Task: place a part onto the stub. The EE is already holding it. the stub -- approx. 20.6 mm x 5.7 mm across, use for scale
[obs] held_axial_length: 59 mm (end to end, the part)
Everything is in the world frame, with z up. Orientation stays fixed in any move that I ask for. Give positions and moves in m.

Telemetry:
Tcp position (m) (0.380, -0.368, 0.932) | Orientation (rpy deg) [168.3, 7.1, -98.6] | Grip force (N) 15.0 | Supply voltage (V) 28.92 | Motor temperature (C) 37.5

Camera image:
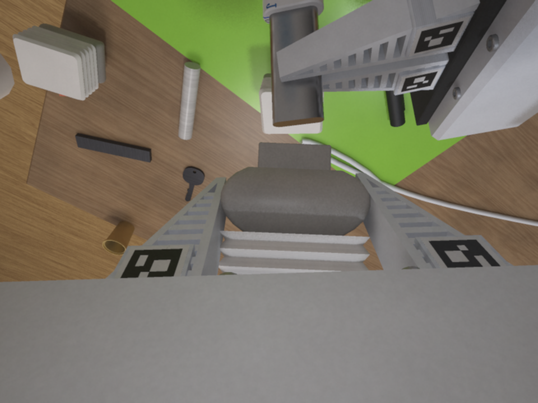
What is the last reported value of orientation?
[168.3, 7.1, -98.6]
